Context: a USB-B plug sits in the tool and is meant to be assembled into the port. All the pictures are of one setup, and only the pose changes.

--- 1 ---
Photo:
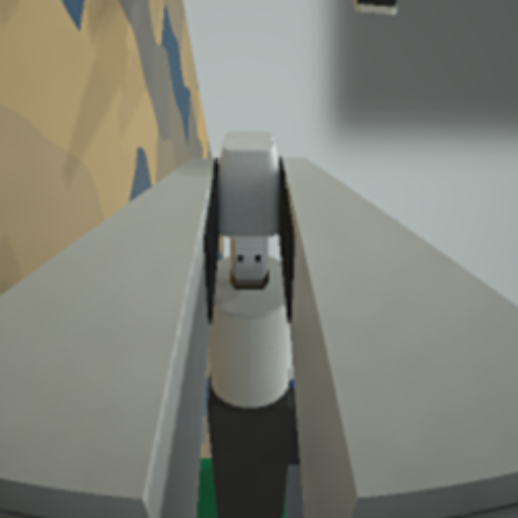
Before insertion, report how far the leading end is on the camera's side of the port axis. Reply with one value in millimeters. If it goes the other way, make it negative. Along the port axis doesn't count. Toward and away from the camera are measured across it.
0.0
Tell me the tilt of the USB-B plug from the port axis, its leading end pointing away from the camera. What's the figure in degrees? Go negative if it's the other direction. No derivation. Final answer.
0
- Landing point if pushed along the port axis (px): [249, 279]
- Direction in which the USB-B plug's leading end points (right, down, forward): [0.01, 0.93, 0.38]

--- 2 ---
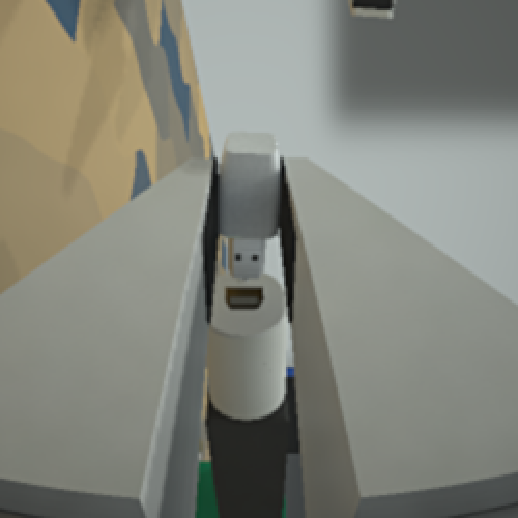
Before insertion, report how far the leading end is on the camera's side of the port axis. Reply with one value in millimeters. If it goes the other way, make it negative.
-1.3
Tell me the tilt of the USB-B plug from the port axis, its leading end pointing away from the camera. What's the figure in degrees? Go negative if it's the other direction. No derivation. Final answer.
2
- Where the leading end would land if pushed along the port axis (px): [246, 294]
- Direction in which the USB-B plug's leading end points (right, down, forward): [-0.03, 0.90, 0.43]

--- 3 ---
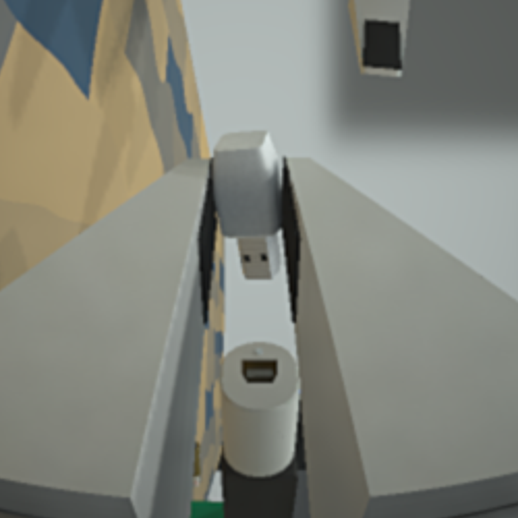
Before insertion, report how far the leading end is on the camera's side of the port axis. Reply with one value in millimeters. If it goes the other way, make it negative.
-3.6
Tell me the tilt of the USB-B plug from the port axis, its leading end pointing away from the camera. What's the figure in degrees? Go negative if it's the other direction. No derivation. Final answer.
-1
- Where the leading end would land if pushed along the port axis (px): [260, 360]
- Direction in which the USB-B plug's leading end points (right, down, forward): [0.14, 0.93, 0.35]

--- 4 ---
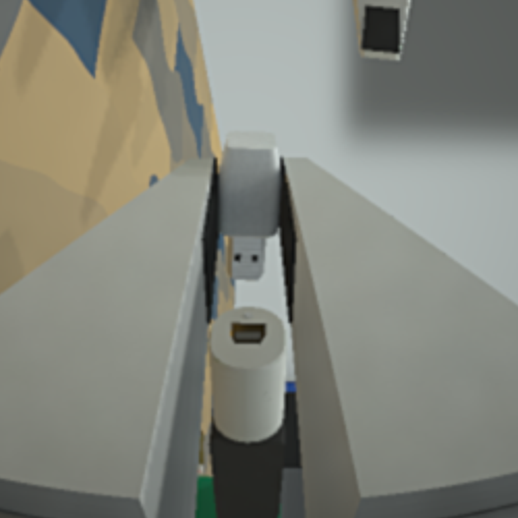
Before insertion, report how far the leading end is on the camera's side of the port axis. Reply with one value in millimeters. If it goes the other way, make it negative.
4.1
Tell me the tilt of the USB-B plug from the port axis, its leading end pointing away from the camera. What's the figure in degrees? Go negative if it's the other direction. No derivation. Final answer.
-1
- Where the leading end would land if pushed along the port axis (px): [246, 344]
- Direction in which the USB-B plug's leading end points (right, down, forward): [-0.04, 0.93, 0.36]

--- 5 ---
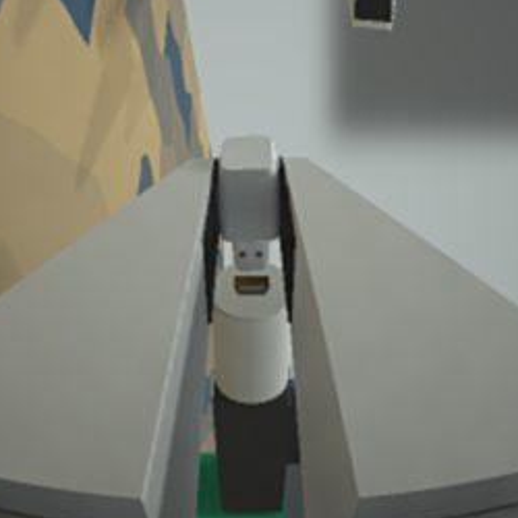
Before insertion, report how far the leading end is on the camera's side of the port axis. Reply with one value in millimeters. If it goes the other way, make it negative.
2.8
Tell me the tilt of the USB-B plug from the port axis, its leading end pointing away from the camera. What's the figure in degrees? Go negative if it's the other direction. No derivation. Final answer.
15
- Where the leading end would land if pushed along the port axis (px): [251, 292]
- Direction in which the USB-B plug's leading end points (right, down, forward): [0.04, 0.79, 0.61]

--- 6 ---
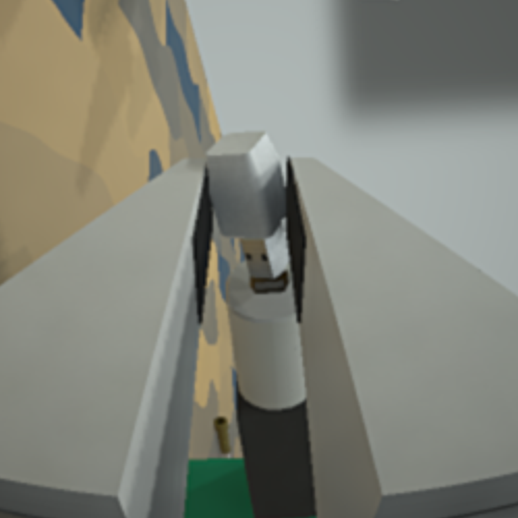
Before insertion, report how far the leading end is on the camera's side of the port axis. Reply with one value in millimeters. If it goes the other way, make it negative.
-1.5
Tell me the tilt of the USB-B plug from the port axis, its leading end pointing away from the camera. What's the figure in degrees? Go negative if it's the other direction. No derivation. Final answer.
0
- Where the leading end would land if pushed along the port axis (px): [268, 277]
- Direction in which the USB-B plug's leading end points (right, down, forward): [0.23, 0.89, 0.39]

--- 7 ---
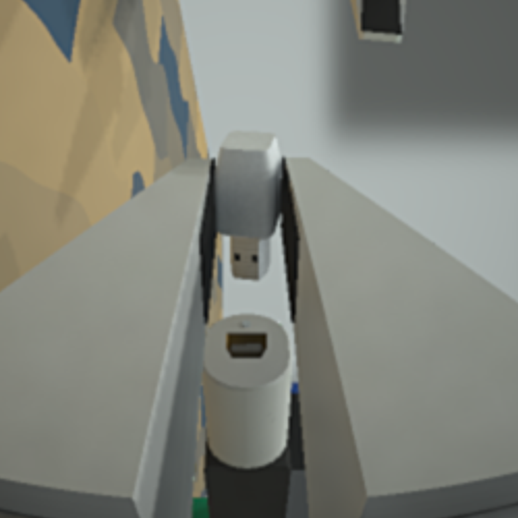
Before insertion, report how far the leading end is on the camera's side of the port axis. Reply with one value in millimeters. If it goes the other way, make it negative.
-11.0
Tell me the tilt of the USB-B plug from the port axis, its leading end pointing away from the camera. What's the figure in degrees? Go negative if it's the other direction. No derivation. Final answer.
0
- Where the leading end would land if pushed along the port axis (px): [249, 312]
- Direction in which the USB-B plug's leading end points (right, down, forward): [0.01, 0.93, 0.37]

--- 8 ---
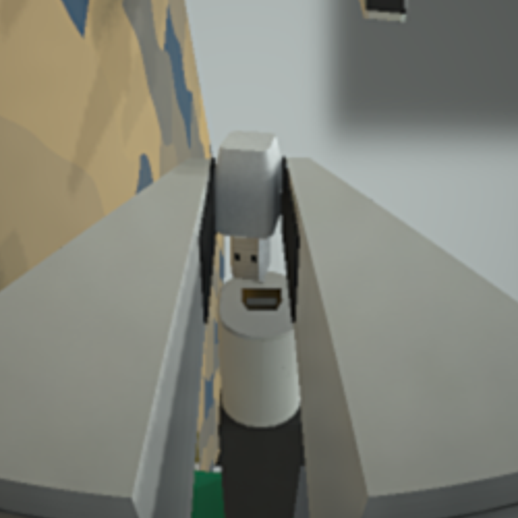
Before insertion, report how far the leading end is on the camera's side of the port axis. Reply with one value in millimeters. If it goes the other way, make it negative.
-4.2
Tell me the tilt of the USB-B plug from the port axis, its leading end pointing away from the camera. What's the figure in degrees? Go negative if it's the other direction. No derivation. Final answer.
0
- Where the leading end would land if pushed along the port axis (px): [249, 287]
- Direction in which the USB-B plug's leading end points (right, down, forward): [0.01, 0.93, 0.38]
